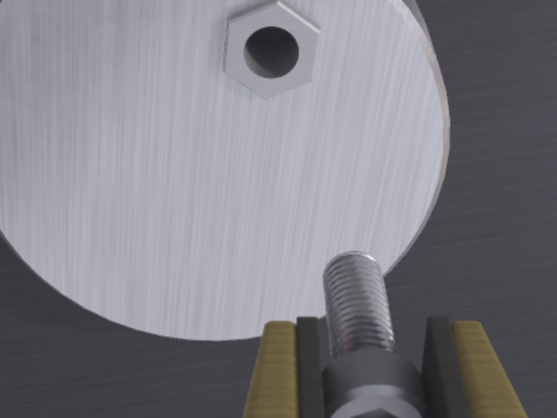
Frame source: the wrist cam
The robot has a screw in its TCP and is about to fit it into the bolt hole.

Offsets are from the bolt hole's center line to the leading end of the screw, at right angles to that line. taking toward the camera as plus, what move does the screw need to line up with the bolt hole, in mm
+7 mm
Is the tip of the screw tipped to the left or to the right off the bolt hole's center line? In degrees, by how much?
left, 1 degree
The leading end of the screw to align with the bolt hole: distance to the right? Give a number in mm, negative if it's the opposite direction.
-10
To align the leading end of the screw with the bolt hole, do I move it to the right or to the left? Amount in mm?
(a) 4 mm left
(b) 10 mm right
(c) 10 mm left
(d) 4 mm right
c
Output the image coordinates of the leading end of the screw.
(352, 274)
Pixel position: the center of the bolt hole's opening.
(271, 52)
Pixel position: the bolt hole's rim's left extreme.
(243, 55)
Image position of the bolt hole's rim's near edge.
(268, 26)
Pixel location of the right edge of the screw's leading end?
(380, 271)
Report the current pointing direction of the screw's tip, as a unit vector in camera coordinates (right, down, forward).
[-0.02, -0.60, 0.80]
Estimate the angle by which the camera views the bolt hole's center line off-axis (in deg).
24 degrees
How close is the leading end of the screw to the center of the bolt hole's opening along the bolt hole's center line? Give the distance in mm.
56 mm
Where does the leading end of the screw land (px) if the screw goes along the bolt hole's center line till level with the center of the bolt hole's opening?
(329, 86)
